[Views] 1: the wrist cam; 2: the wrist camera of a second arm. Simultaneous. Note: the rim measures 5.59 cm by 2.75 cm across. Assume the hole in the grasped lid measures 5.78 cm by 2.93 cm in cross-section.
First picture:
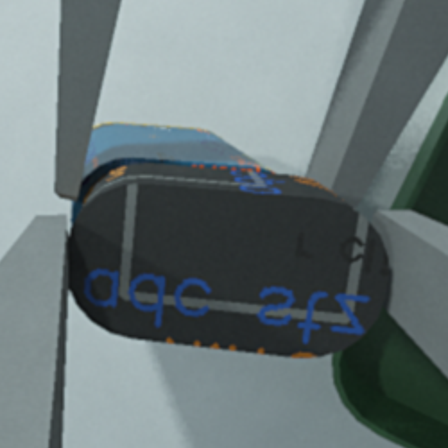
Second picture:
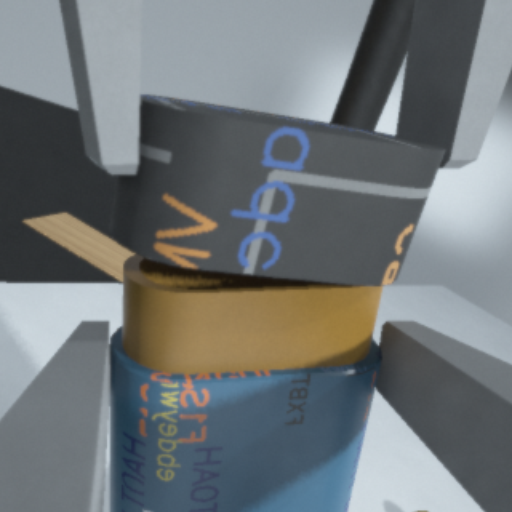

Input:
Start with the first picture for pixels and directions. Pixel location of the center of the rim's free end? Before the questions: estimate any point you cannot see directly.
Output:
(199, 243)
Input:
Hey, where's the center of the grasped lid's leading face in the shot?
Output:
(212, 236)
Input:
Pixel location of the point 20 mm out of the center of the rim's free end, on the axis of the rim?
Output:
(217, 272)
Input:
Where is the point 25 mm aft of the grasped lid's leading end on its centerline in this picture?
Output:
(220, 270)
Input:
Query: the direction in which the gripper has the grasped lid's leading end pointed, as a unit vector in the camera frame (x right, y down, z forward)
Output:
[0.15, -0.22, 0.97]
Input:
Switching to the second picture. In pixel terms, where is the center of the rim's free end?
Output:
(252, 266)
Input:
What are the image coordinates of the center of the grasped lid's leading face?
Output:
(252, 250)
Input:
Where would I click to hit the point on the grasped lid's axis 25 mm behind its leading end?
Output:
(285, 125)
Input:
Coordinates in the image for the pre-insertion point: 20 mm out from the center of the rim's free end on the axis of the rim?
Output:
(263, 172)
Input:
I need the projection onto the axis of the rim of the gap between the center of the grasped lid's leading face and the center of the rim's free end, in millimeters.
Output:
4.8 mm
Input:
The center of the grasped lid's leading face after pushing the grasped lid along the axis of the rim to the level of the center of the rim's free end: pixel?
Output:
(250, 272)
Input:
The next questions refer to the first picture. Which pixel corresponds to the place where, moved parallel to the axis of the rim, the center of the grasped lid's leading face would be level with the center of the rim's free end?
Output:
(208, 231)
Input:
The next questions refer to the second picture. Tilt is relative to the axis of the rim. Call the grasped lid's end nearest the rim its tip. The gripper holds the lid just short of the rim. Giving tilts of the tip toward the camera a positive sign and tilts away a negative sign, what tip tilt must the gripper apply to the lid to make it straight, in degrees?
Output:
-2°
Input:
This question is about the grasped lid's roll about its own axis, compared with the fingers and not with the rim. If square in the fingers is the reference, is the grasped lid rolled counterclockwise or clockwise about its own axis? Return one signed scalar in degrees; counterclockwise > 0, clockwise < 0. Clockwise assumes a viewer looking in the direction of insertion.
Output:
-4
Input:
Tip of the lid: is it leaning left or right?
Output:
Left.
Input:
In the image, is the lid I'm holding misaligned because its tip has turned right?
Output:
No
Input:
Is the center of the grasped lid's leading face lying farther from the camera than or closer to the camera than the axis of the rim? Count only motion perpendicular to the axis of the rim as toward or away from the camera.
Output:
closer
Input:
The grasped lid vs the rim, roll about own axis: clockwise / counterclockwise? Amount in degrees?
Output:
counterclockwise, 1°
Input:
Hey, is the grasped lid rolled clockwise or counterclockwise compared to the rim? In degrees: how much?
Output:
counterclockwise, 1°
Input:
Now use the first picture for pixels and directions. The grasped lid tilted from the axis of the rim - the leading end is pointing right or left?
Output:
right
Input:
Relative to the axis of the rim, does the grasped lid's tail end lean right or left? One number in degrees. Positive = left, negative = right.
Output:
8
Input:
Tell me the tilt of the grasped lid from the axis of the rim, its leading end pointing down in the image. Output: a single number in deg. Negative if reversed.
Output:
1
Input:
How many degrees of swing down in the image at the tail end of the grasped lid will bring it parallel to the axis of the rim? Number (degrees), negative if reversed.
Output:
1
